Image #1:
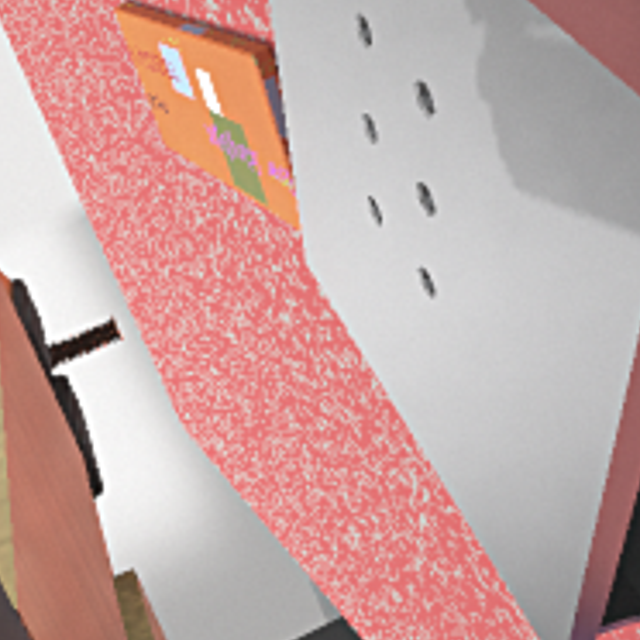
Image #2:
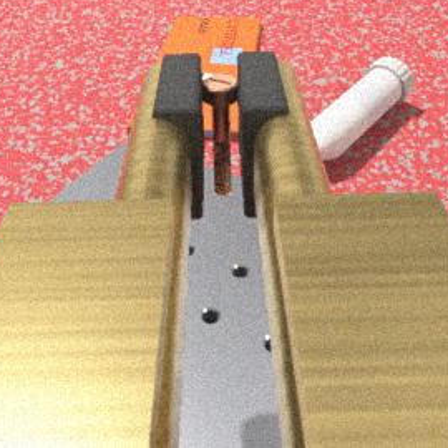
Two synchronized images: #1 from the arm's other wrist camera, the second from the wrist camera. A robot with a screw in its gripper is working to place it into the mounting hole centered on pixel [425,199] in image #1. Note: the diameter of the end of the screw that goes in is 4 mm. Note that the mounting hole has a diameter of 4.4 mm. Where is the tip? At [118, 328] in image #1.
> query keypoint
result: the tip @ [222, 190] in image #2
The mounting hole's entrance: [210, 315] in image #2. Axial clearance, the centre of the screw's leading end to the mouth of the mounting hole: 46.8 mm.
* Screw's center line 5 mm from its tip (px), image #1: [84, 342]
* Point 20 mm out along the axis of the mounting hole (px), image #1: [288, 251]
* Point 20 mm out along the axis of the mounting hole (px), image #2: [210, 253]
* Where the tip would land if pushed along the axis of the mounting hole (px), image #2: [220, 353]
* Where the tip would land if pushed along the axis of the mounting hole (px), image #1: [458, 198]
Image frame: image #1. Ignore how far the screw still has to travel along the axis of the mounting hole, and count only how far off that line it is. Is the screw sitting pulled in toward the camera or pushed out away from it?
Pulled in toward the camera, 12 mm.
